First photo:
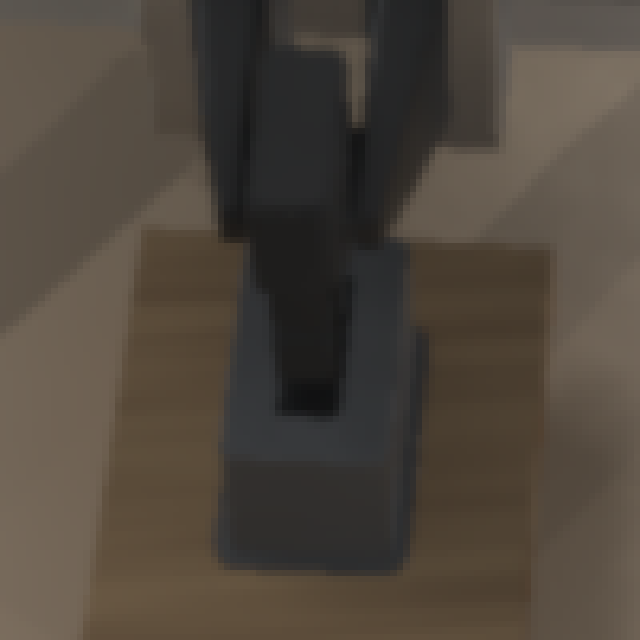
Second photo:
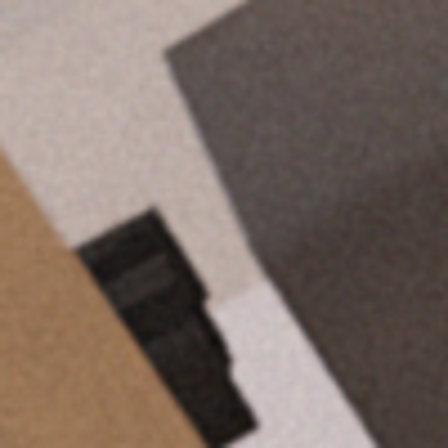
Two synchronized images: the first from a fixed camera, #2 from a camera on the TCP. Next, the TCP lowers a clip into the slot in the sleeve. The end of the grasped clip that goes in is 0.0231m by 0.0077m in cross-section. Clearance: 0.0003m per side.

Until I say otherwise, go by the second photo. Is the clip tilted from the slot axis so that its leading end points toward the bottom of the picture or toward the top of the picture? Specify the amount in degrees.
Down, 0.7 degrees
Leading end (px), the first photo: (313, 315)
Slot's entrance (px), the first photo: (315, 344)
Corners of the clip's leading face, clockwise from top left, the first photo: (291, 251), (350, 253), (336, 381), (276, 379)
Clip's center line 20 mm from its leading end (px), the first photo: (304, 216)
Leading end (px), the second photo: (204, 307)
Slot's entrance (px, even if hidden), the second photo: (277, 263)
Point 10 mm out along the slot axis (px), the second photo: (146, 339)
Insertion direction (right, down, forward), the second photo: [0.84, -0.52, -0.14]
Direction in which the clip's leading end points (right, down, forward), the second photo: [0.85, -0.51, -0.14]
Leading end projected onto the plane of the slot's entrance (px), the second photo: (278, 265)
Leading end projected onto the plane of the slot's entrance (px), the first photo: (315, 342)
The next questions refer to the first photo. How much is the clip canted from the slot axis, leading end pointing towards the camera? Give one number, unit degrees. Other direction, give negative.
0.1
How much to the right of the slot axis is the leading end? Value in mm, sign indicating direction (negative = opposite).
0.0
